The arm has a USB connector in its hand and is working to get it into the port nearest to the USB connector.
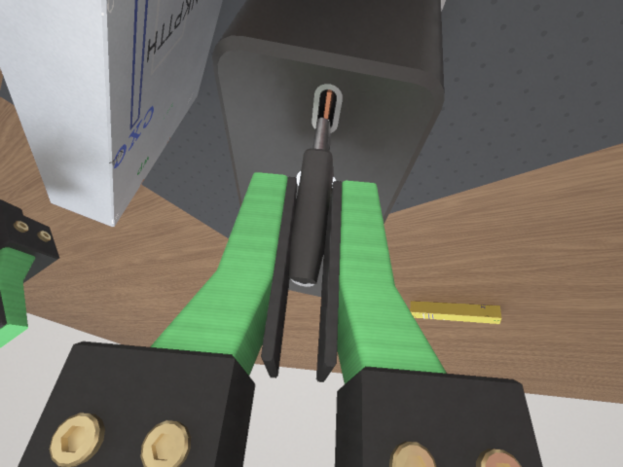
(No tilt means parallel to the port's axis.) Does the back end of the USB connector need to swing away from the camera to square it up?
No
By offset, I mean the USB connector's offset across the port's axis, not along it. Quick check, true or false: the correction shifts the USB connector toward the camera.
True
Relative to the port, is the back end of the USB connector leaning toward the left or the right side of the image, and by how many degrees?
Toward the right side, 6.3 degrees
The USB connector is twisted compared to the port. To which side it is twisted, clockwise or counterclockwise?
Counterclockwise
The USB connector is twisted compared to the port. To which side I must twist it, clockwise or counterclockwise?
Clockwise
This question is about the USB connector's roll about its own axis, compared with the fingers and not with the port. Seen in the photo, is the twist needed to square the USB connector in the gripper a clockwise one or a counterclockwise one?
It's a clockwise twist.
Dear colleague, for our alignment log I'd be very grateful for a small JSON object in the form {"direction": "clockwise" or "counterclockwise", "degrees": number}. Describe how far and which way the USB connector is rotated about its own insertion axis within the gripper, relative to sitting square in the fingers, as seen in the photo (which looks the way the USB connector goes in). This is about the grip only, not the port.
{"direction": "counterclockwise", "degrees": 6.8}
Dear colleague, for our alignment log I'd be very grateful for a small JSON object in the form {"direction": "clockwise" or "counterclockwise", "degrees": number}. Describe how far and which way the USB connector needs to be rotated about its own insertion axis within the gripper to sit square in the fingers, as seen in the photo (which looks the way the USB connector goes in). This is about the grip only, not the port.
{"direction": "clockwise", "degrees": 6.8}
